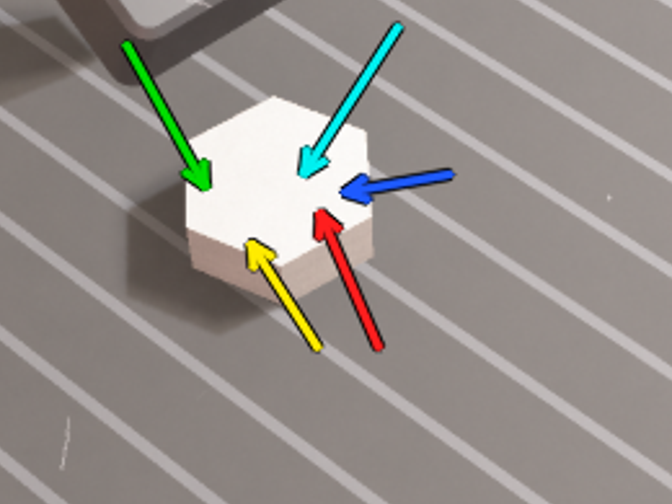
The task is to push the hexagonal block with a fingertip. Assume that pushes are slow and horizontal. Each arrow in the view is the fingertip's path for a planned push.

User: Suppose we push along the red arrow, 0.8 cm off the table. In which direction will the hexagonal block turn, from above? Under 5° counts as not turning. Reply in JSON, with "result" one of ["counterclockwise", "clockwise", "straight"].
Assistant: {"result": "counterclockwise"}
